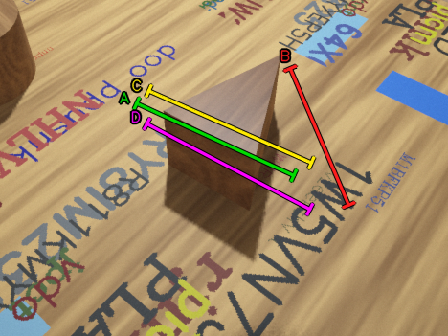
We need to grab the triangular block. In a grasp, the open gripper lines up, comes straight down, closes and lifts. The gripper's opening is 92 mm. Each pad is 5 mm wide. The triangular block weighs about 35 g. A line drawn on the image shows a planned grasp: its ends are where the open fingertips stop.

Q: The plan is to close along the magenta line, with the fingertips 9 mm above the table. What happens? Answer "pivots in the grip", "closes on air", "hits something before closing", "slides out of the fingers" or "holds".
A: holds
